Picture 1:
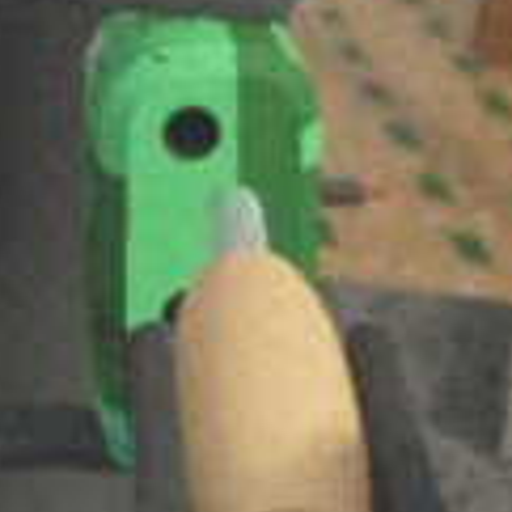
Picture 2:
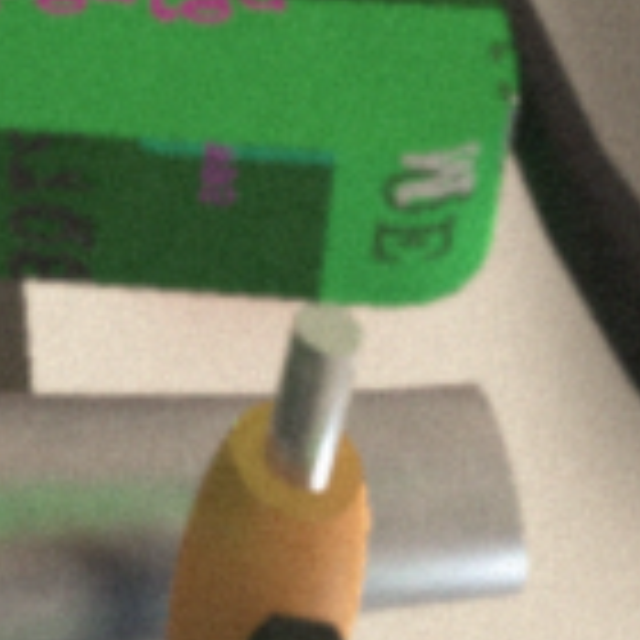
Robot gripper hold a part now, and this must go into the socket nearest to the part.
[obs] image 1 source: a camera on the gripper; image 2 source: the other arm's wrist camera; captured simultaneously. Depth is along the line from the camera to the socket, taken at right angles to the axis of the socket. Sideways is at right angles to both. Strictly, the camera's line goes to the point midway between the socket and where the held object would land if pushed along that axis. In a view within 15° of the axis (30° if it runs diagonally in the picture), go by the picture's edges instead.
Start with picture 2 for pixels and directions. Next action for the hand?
Swing the part's rear end 5° to the right and 7° further from the camera, pivoting on its tip. Move the part 1.8 mm to the right and 1.0 mm nearer to the camera. Then slide it straight in.
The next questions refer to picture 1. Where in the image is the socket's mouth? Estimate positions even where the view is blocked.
(191, 133)
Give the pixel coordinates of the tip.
(229, 208)
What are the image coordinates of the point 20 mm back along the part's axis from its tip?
(255, 358)
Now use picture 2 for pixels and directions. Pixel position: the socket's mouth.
(368, 224)
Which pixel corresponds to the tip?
(329, 327)
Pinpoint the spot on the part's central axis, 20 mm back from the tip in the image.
(280, 524)
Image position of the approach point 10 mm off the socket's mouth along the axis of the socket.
(355, 323)
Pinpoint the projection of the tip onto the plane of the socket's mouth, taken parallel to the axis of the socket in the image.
(343, 207)
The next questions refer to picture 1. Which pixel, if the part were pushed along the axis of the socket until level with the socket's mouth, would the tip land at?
(205, 147)
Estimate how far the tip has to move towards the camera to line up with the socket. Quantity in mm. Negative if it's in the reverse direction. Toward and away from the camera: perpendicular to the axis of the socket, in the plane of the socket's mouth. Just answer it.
1.9
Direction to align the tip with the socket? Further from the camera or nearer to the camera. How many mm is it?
1.9 mm nearer
